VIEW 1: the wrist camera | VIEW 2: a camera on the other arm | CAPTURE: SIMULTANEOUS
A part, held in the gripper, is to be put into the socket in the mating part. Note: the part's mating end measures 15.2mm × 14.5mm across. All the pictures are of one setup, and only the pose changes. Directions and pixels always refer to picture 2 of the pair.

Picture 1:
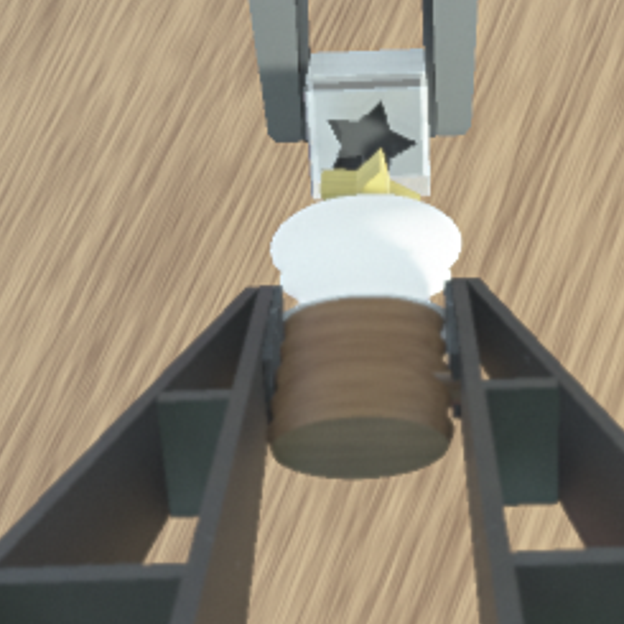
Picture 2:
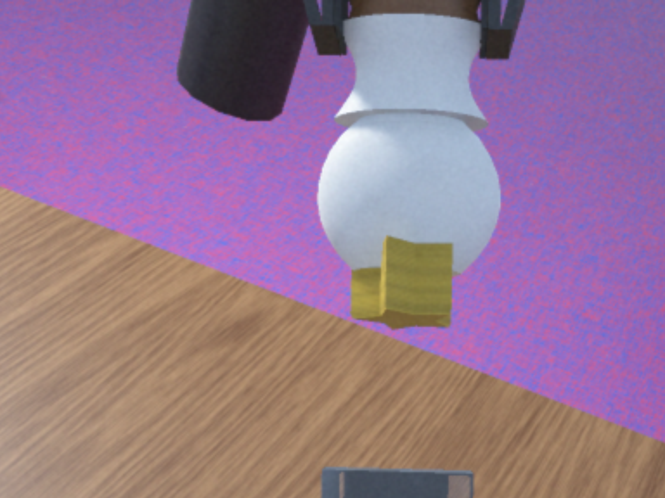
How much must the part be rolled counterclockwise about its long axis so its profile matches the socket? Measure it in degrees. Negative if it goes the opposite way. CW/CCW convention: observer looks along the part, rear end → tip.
0.0
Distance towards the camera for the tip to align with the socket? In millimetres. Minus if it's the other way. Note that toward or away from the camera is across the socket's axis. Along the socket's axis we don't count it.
0.0
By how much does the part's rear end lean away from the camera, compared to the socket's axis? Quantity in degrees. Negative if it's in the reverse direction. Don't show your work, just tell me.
0.0

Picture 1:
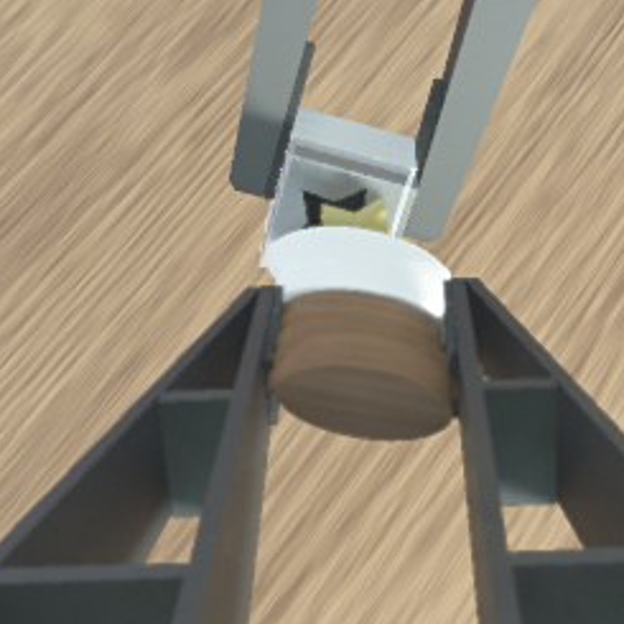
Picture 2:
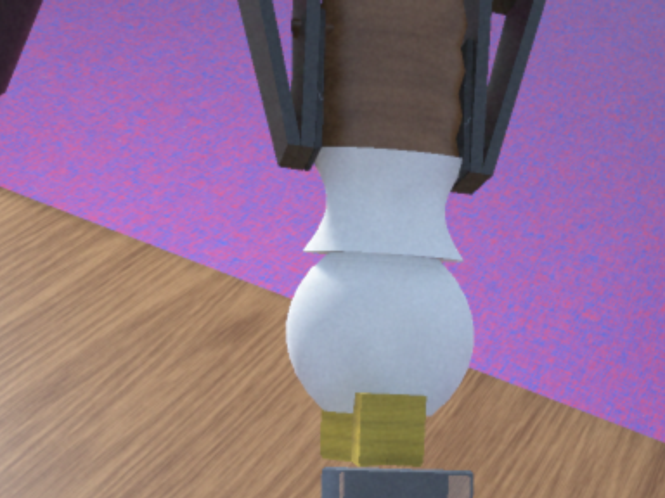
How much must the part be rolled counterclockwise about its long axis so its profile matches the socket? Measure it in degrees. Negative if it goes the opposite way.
-5.9
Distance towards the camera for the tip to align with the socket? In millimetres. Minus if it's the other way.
0.4
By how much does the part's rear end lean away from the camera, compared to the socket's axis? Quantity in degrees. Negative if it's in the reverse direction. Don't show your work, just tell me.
-10.4

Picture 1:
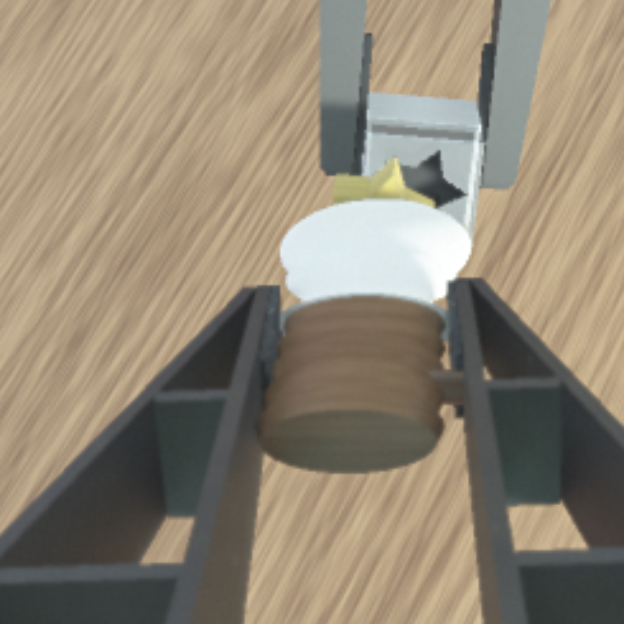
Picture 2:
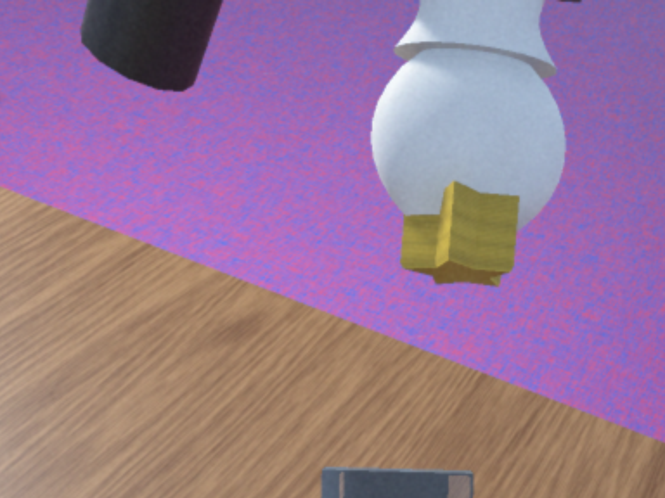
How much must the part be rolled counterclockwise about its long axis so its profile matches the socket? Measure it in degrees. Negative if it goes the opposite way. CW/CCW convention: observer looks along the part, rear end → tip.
-7.5
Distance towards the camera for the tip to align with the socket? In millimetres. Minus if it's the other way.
-8.6
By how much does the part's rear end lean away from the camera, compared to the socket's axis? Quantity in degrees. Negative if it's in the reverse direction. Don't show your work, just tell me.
-1.3

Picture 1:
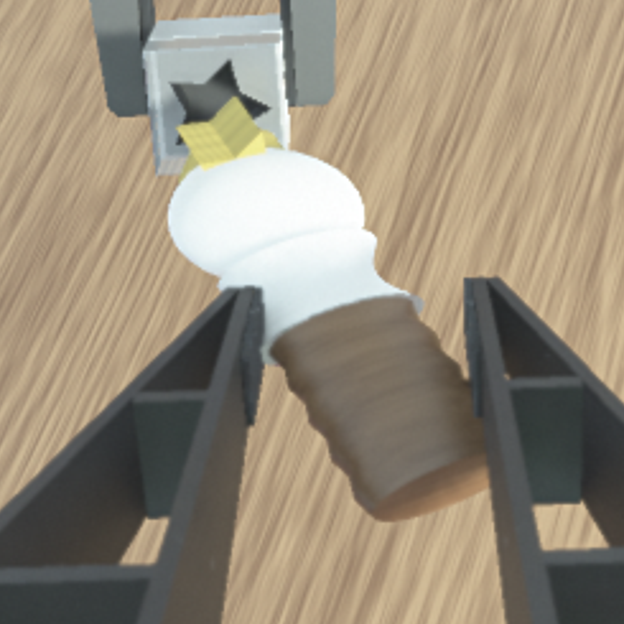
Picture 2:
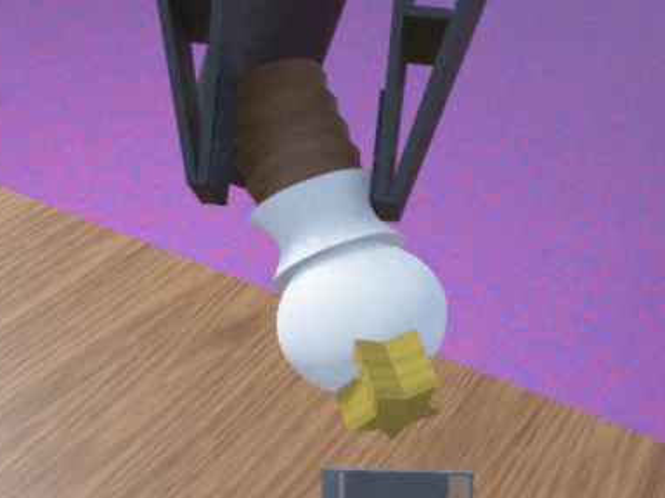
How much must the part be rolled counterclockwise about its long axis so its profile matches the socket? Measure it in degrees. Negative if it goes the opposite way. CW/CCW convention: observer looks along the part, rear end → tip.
0.8
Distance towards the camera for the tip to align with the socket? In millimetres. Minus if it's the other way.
2.3
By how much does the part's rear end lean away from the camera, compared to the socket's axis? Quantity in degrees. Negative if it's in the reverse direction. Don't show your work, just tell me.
22.3
